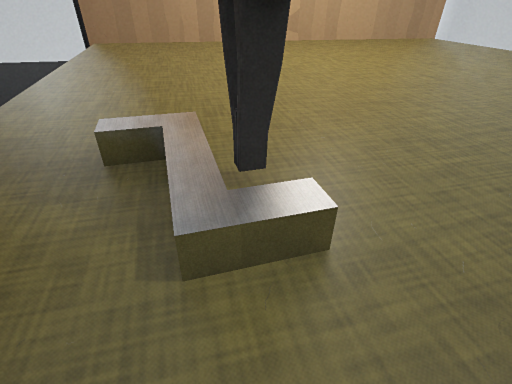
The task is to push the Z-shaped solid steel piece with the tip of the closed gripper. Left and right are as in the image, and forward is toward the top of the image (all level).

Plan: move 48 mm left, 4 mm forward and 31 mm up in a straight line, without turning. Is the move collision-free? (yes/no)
no
